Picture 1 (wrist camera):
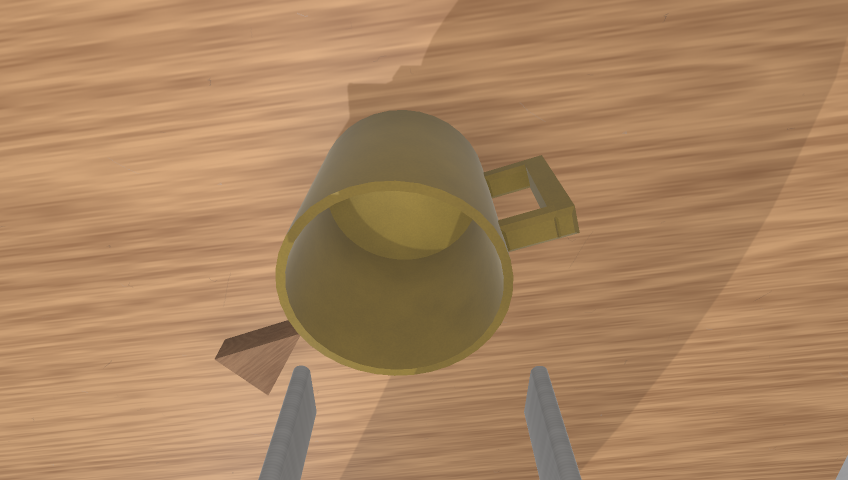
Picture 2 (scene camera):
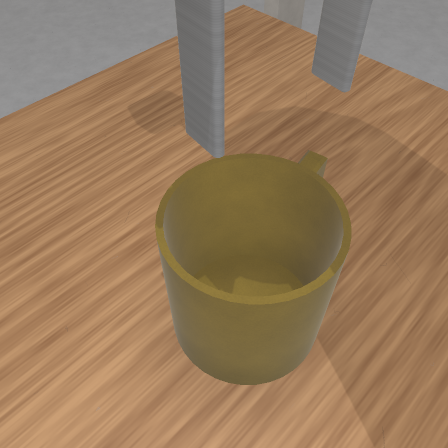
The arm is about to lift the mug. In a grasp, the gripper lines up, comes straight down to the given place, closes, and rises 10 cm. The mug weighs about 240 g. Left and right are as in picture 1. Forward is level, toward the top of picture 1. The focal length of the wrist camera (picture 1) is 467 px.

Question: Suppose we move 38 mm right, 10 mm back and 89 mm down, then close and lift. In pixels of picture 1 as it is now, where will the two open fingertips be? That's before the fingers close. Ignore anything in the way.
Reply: (443, 248) and (571, 249)

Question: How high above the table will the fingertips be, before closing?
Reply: 49 mm

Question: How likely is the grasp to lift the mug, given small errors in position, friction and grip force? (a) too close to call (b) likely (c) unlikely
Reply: b
